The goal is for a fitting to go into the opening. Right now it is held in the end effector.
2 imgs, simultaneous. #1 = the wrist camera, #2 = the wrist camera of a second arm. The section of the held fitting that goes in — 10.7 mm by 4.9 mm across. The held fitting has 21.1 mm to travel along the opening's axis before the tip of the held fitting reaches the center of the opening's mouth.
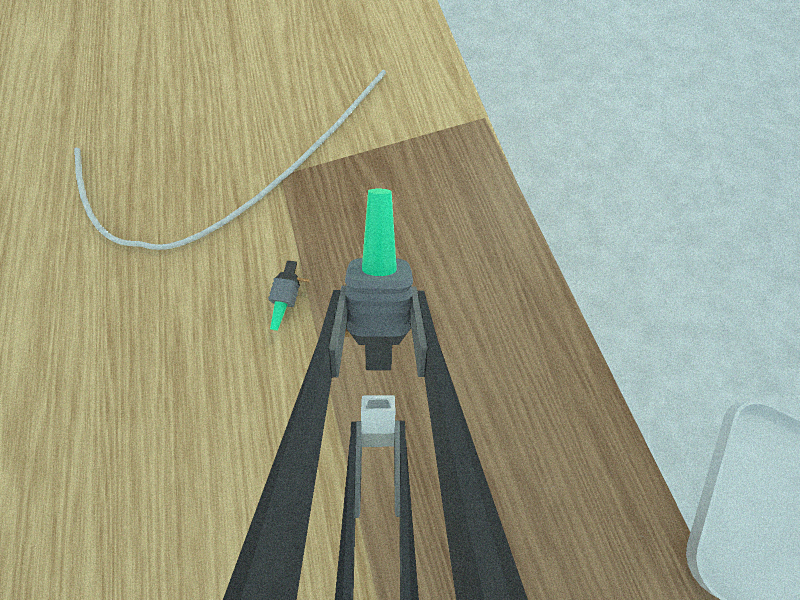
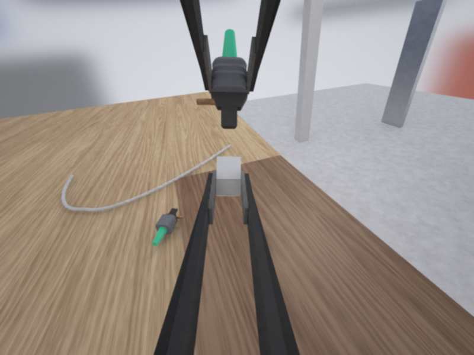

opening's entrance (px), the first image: (378, 403)
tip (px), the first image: (378, 366)
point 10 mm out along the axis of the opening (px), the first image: (378, 386)
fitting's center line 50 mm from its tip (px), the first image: (379, 254)
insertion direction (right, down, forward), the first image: [-0.04, 0.87, 0.50]
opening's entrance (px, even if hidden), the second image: (228, 158)
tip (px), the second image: (229, 127)
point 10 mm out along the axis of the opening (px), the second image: (228, 143)
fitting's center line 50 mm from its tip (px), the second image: (229, 59)
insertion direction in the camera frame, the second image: [0.00, 0.99, -0.16]
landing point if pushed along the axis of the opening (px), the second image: (228, 158)
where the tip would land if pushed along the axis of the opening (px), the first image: (378, 403)
